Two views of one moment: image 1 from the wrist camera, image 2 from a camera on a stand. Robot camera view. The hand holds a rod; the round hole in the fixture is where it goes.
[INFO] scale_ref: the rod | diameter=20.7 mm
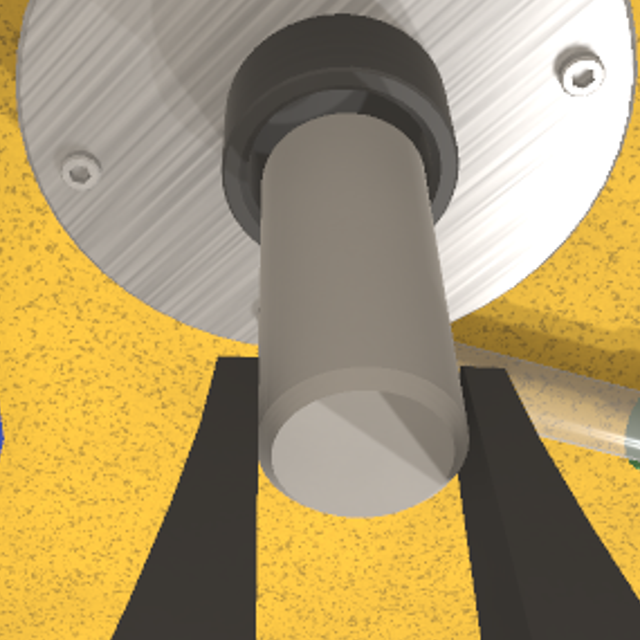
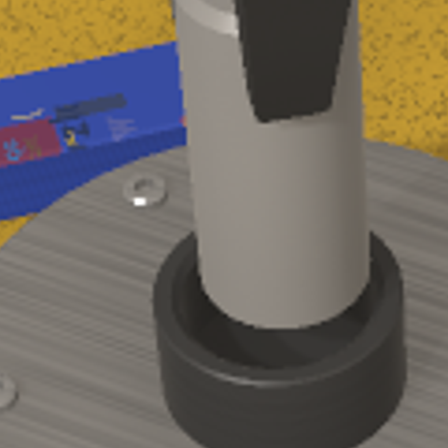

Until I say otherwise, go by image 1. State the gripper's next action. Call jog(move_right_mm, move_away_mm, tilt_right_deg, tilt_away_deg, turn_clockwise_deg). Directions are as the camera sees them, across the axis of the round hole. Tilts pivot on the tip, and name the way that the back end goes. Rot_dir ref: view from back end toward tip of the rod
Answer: jog(-0.4, 1.1, 0, 0, 0)
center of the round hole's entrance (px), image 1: (339,176)
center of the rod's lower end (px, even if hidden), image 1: (342,178)
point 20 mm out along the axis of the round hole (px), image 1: (346,268)
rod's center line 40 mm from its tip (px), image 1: (357,390)
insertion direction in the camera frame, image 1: [0.04, -0.65, 0.75]
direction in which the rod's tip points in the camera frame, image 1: [0.04, -0.65, 0.75]
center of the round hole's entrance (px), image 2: (277,290)
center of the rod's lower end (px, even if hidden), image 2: (286,275)
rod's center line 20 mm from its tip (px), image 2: (277,156)
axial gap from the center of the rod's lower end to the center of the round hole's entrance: 2 mm
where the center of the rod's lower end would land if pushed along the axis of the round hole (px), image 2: (287,289)
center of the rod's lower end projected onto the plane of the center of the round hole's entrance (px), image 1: (341,168)

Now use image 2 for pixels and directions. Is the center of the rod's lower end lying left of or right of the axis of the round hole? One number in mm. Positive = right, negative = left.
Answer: 1

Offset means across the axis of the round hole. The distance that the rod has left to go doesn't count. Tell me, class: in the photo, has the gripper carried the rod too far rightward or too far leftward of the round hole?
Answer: It has carried it too far rightward.
